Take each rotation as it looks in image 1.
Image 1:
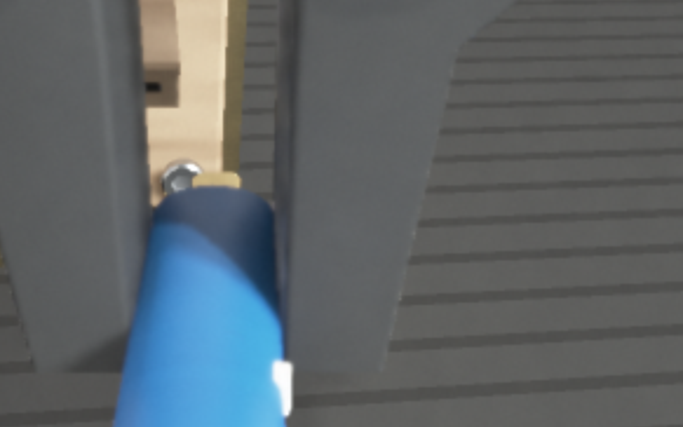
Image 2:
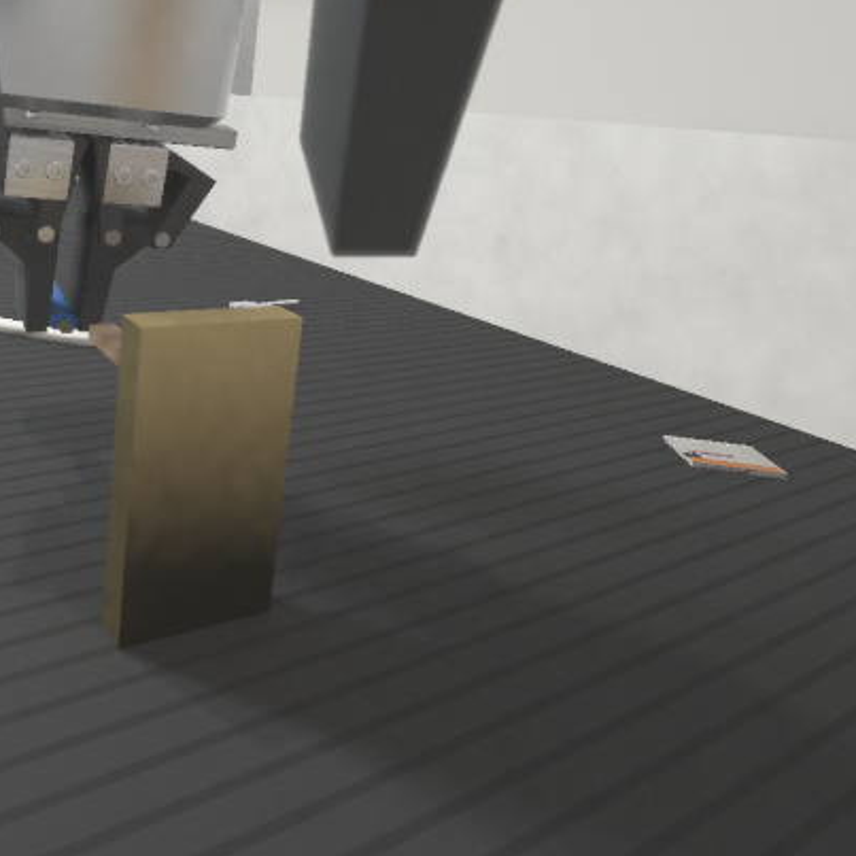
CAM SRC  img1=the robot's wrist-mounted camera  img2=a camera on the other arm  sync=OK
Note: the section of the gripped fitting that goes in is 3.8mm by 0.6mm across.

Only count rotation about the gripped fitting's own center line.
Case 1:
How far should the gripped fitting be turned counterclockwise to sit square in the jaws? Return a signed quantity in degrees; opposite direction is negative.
0
